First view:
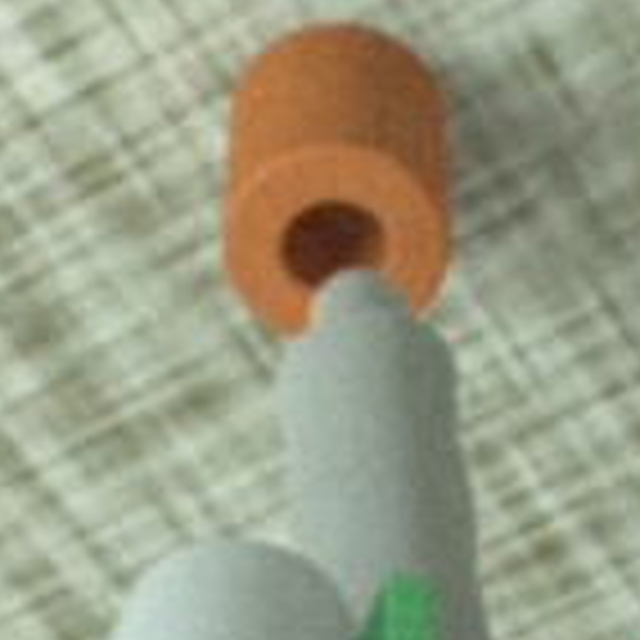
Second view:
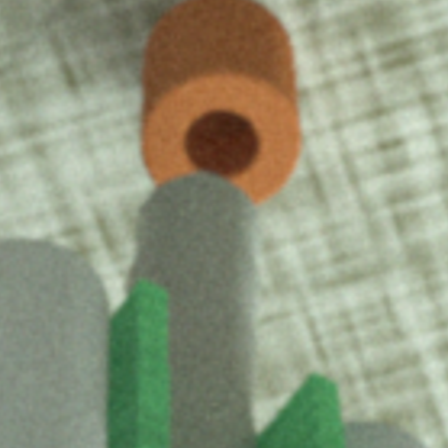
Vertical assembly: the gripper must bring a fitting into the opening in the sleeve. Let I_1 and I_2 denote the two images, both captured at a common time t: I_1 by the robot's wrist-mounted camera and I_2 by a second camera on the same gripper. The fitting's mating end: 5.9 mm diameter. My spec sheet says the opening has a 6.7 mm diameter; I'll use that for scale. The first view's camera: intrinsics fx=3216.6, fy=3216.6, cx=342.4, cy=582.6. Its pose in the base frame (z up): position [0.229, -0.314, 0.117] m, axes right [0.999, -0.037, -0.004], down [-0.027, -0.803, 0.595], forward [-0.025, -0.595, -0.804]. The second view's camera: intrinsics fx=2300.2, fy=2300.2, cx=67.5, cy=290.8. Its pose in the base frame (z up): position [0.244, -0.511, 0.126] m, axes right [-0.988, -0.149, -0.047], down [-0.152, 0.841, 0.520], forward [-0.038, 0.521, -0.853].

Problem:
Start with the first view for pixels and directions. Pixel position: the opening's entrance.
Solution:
(335, 250)

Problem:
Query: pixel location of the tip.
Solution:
(358, 299)

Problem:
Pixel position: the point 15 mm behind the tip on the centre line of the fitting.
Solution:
(375, 461)

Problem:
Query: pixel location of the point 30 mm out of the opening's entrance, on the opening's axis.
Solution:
(332, 529)

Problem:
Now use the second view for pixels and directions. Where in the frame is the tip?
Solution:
(201, 197)

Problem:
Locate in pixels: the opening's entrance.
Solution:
(220, 144)

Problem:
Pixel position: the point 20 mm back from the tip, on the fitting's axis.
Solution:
(192, 293)

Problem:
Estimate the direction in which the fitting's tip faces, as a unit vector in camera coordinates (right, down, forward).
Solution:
[0.09, -0.41, 0.91]

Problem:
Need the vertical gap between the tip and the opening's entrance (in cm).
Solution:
0.8

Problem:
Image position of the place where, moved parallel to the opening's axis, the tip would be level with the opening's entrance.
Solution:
(201, 154)

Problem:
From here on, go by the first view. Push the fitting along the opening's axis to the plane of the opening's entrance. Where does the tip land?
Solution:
(358, 232)

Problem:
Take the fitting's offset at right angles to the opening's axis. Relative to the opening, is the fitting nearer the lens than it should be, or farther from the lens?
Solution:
Nearer

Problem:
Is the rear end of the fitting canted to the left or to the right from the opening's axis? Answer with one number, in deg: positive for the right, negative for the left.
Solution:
+4

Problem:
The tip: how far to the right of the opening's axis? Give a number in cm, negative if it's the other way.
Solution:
+0.1

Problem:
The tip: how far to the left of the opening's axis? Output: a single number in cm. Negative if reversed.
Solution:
-0.1

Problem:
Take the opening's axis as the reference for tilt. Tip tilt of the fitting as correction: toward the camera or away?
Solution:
As correction, the tip should be tilted 6° away from the camera.

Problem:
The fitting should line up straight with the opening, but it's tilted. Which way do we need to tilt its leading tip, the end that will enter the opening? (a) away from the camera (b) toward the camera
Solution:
a

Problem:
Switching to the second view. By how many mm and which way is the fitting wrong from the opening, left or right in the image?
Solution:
2 mm left

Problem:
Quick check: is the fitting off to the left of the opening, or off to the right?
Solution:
It's off to the left.
